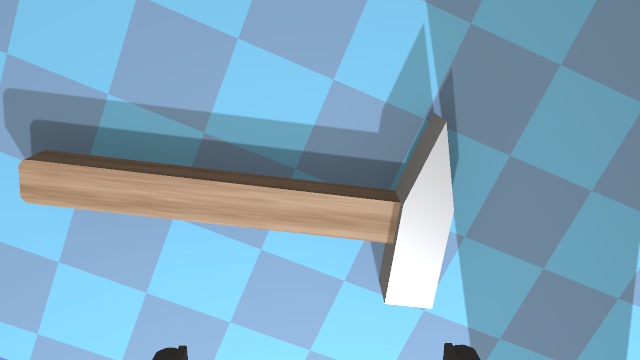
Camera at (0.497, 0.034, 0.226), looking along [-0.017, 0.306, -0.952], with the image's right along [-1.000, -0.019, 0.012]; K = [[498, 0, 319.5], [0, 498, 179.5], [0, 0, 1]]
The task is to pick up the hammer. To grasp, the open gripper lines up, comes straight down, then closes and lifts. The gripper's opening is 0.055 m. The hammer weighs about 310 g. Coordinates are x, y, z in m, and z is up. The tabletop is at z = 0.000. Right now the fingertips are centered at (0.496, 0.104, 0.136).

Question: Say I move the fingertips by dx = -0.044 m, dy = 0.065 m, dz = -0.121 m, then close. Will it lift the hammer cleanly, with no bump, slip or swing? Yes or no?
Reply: No
